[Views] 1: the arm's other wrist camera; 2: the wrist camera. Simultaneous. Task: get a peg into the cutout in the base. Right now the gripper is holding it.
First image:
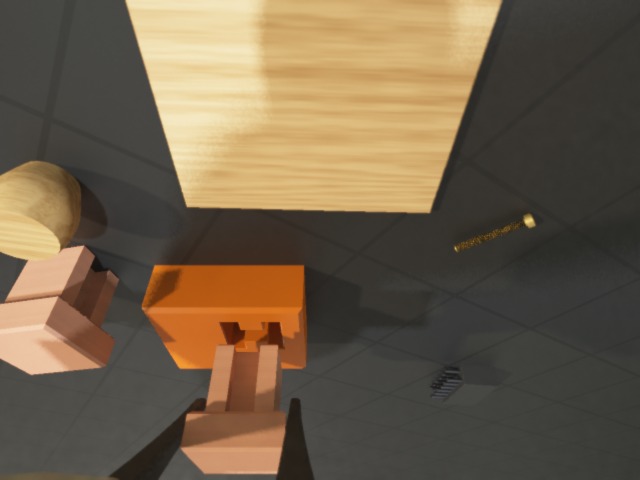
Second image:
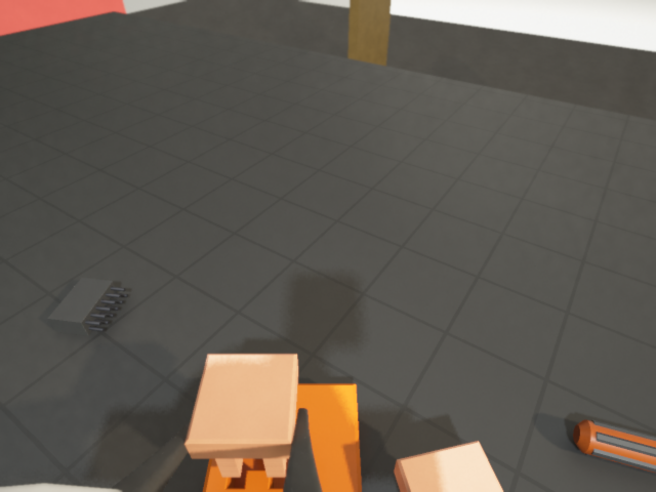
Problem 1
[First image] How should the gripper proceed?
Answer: It's lined up and straight, so slide it straight in.
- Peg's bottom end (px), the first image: [251, 356]
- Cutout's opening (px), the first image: [253, 336]
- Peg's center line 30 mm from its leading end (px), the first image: [241, 441]
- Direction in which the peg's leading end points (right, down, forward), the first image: [0.00, -0.76, 0.65]
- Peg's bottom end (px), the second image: [257, 446]
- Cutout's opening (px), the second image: [260, 456]
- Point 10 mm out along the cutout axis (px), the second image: [257, 444]
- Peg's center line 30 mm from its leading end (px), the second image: [247, 404]
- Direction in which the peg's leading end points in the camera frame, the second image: [0.00, 0.76, 0.65]
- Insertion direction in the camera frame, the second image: [0.00, 0.76, 0.65]
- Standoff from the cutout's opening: 0.84 cm
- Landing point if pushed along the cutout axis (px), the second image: [260, 456]
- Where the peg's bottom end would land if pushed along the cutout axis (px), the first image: [253, 336]
